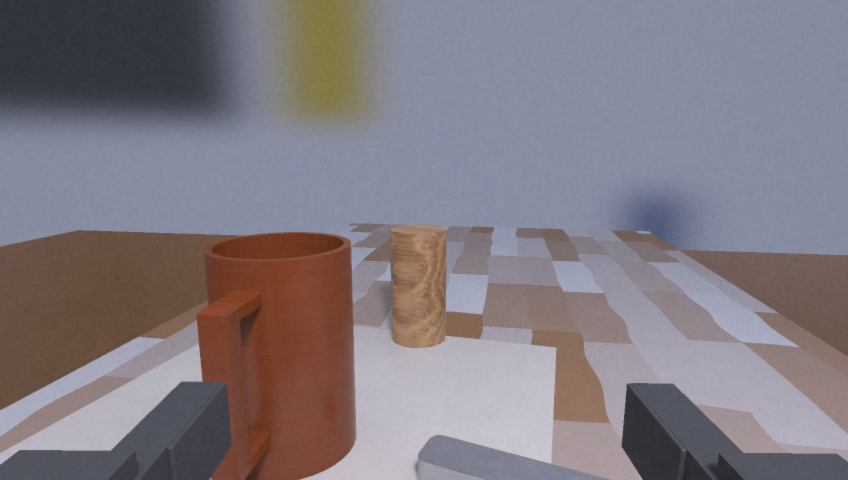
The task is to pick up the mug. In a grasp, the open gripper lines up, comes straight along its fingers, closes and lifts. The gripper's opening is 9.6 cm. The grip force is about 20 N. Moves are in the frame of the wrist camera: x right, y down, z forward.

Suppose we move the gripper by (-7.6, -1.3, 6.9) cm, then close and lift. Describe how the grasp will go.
It's held firmly, and lifts cleanly.

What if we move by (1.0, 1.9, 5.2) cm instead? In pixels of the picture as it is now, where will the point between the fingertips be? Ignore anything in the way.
(453, 416)

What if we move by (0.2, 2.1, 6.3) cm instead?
(431, 409)

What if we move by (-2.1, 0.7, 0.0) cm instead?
(338, 441)

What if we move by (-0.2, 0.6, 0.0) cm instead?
(419, 438)
